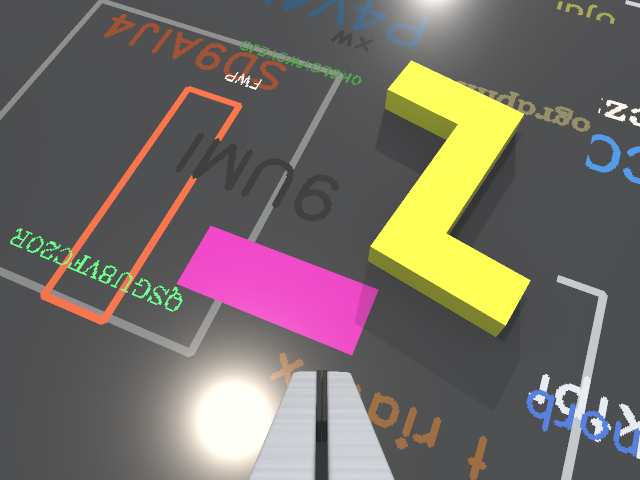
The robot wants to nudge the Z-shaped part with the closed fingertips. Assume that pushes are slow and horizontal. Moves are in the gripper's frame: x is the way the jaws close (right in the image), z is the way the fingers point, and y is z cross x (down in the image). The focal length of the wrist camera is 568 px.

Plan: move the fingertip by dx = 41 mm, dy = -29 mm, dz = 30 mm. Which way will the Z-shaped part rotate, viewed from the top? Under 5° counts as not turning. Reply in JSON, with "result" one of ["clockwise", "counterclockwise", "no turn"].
{"result": "counterclockwise"}

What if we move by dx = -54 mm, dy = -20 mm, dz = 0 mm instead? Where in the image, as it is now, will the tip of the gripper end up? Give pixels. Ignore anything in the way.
(123, 315)

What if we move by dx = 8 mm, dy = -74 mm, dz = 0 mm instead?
(355, 114)

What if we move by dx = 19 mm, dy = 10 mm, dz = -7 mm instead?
(390, 424)

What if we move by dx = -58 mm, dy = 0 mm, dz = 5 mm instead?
(123, 368)
